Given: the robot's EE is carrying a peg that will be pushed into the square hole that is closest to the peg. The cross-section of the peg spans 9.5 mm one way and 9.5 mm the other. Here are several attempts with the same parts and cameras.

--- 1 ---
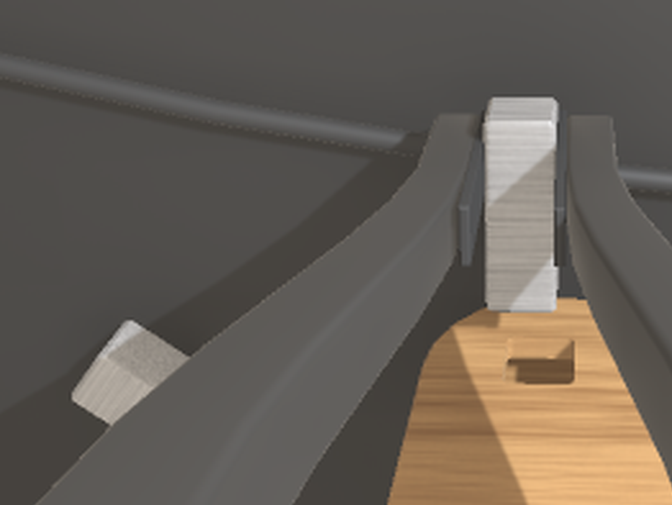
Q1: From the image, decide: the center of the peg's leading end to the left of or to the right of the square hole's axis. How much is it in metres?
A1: left, 0.0022 m
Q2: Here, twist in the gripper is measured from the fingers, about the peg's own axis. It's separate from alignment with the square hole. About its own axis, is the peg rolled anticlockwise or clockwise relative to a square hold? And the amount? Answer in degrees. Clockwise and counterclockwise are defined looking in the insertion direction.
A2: 0°
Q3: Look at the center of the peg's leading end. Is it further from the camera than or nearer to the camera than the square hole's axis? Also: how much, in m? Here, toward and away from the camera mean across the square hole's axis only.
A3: further, 0.0029 m
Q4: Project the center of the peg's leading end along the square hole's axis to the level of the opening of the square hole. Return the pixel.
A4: [523, 347]

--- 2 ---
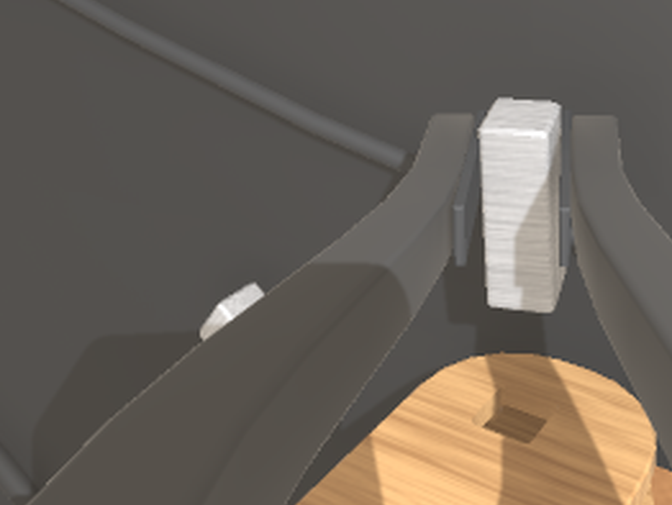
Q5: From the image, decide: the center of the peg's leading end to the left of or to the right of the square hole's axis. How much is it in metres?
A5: right, 0.0014 m
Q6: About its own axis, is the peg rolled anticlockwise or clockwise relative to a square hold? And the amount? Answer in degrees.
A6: clockwise, 10°
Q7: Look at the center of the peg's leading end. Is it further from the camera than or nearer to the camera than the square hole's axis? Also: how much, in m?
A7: nearer, 0.0008 m
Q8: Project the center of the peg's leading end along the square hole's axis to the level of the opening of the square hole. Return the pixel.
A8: [524, 417]

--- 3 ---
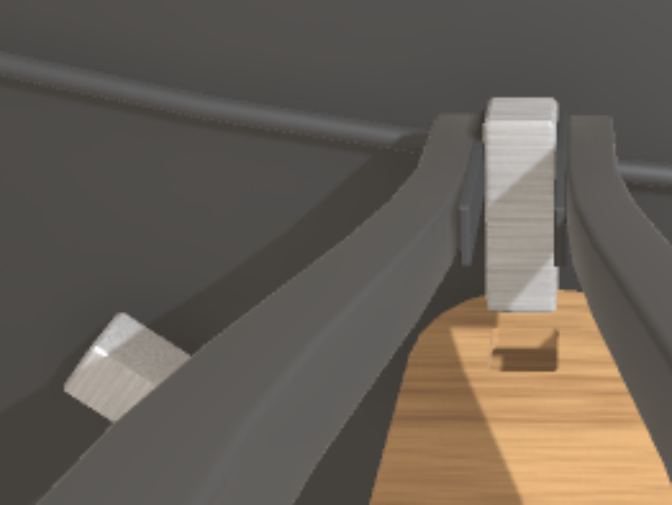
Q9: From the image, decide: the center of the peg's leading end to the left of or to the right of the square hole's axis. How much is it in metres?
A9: 0.0000 m
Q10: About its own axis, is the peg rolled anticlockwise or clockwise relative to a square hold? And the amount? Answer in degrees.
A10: 0°
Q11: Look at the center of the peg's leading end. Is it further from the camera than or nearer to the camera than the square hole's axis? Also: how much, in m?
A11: 0.0000 m
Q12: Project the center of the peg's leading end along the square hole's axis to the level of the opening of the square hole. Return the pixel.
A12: [523, 348]

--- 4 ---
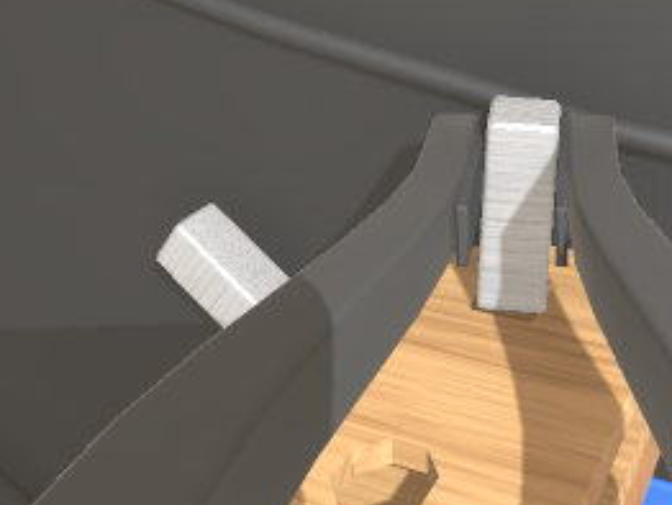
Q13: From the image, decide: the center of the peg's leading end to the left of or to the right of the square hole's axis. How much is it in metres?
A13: left, 0.0001 m
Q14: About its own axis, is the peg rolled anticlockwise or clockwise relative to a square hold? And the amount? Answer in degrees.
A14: 0°
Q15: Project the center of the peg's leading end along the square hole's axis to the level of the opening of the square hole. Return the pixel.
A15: [512, 296]

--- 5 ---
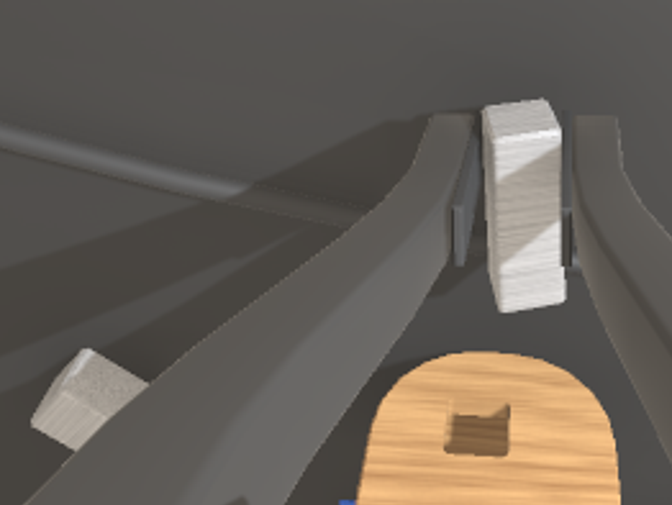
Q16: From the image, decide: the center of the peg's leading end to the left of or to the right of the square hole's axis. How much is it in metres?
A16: right, 0.0050 m
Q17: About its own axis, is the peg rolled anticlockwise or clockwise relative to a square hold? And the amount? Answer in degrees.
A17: anticlockwise, 14°
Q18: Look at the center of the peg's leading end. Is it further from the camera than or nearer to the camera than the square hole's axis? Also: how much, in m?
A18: further, 0.0003 m
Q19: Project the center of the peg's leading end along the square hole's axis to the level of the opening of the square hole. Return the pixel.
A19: [510, 428]

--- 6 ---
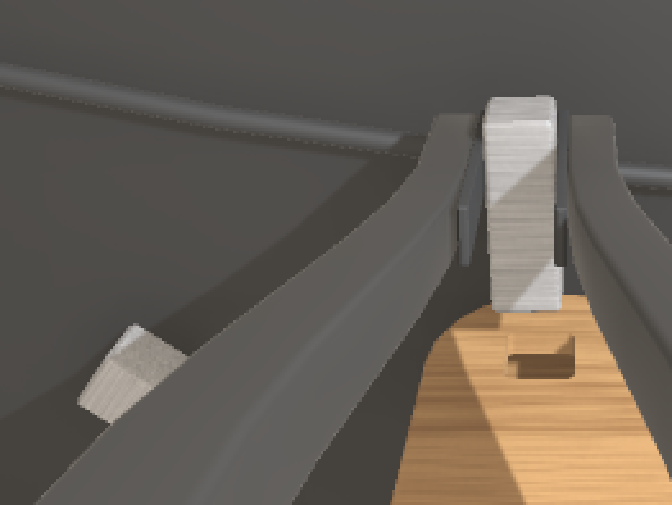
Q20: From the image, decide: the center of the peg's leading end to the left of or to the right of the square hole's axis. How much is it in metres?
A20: left, 0.0013 m
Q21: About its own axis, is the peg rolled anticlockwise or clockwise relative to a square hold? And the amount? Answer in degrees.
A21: 0°
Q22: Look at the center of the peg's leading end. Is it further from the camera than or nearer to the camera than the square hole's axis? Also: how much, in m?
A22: further, 0.0010 m
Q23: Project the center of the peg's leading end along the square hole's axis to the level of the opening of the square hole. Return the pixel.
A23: [530, 351]

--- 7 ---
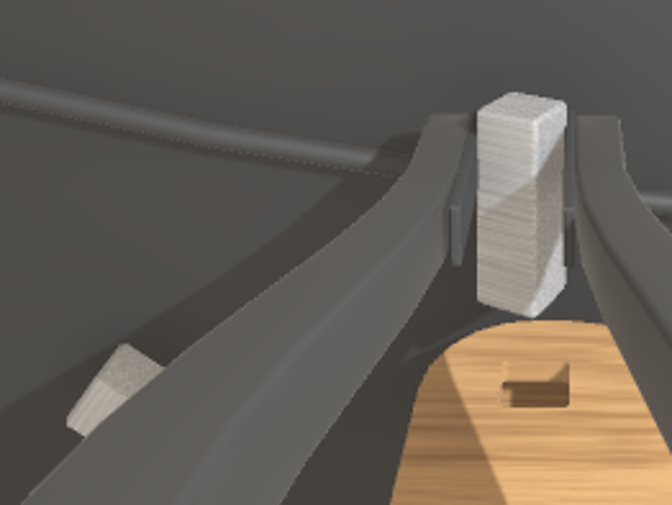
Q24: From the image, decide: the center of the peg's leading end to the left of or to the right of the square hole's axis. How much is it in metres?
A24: left, 0.0017 m
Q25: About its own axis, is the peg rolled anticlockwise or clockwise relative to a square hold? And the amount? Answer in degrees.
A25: clockwise, 26°
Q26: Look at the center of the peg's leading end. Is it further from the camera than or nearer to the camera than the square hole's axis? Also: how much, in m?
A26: further, 0.0017 m
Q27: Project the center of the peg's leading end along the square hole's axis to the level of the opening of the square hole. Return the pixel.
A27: [521, 375]
